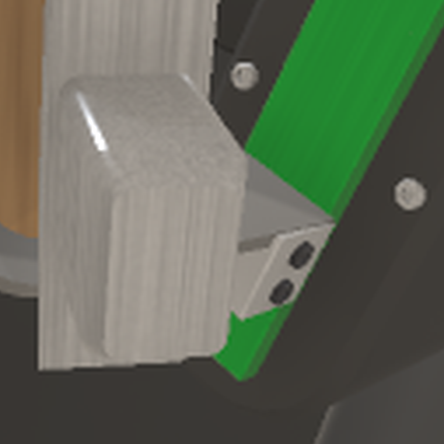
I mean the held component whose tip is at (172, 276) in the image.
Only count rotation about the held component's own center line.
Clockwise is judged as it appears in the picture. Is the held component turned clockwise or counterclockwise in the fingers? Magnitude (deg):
16 degrees counterclockwise
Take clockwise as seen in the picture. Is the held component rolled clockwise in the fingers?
no
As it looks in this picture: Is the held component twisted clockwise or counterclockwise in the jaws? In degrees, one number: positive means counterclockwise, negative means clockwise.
+16
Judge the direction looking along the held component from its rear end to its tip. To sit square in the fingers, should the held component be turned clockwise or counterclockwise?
counterclockwise
